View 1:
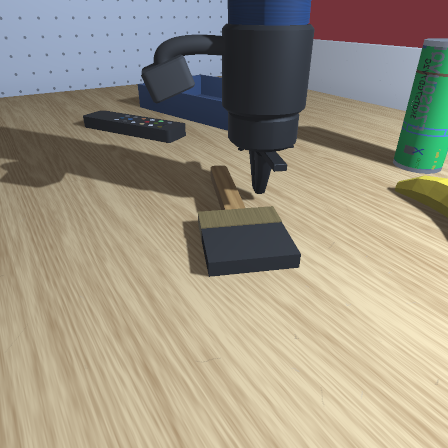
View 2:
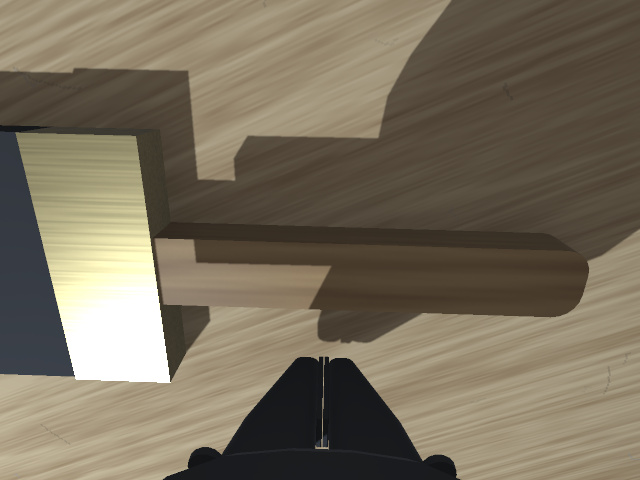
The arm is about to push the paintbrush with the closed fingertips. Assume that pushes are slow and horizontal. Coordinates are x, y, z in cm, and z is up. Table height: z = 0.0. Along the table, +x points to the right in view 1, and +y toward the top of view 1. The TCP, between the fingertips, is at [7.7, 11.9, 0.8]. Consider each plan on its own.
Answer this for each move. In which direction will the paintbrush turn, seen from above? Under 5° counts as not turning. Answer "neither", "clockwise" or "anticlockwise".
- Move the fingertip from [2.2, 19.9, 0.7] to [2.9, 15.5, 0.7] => neither
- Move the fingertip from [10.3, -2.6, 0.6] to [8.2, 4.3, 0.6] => anticlockwise
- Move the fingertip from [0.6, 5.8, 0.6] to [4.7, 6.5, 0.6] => neither
